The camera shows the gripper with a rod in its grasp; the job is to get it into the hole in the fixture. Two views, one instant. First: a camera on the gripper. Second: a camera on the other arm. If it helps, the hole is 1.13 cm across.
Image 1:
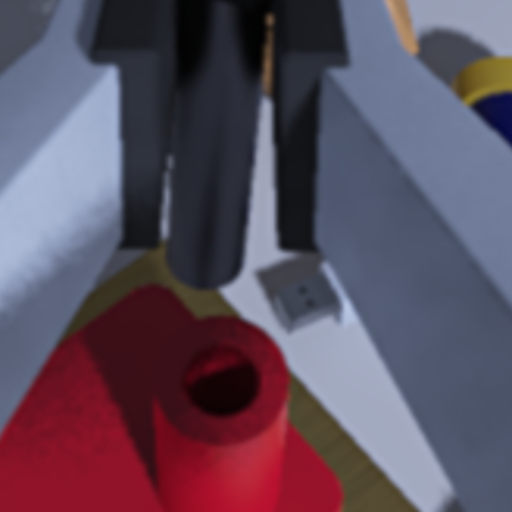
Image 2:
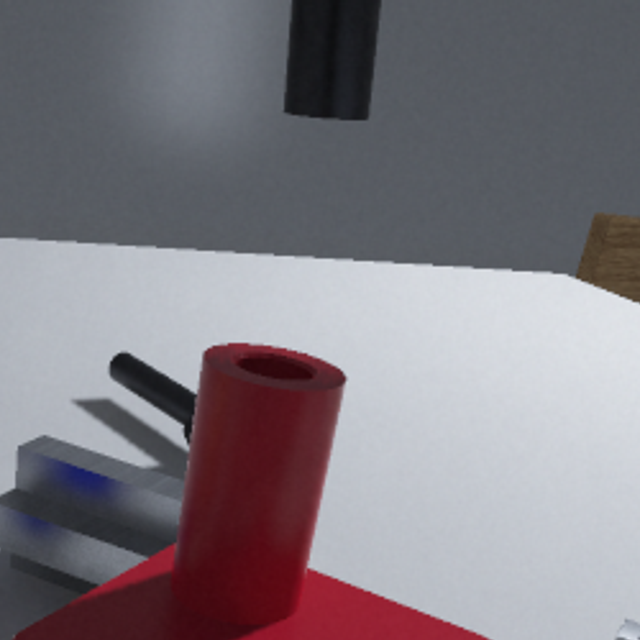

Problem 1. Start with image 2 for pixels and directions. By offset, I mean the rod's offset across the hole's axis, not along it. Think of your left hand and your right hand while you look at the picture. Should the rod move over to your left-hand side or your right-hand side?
It should move over to the left-hand side.
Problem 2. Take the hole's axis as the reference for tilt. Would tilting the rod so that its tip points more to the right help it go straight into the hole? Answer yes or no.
no
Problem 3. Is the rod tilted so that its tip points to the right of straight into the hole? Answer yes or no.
yes
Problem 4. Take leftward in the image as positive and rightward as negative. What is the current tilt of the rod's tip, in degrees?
-5°
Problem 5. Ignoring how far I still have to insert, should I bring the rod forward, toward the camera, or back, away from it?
I should bring it back.
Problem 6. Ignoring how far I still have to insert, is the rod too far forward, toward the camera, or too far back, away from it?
It's too far forward.
